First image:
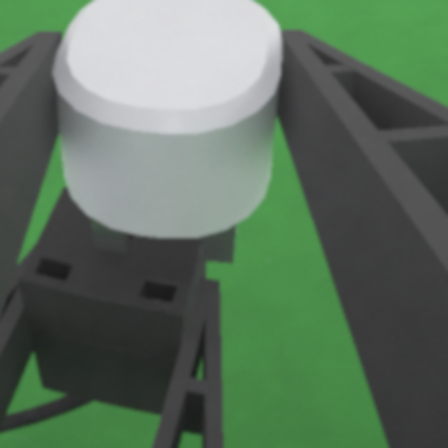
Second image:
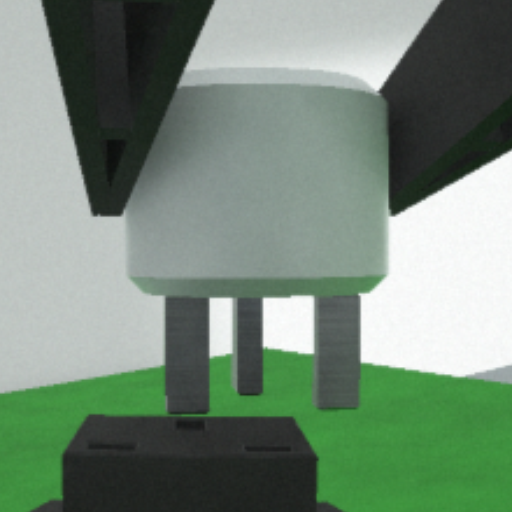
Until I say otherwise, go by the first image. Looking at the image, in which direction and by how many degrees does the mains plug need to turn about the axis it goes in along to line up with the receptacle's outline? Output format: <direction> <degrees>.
clockwise 4.2

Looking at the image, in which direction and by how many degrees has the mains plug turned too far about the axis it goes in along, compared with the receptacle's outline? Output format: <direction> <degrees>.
counterclockwise 4.2

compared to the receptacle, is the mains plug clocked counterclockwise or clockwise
counterclockwise

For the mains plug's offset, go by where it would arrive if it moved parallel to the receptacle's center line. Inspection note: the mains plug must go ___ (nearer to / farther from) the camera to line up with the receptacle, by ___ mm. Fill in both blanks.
Nearer to, 4.8 mm

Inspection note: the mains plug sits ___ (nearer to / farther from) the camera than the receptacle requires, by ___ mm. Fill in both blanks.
Farther from, 4.8 mm

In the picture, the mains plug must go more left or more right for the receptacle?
More left

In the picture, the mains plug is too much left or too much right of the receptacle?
Too much right

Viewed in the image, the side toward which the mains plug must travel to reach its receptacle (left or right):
Left
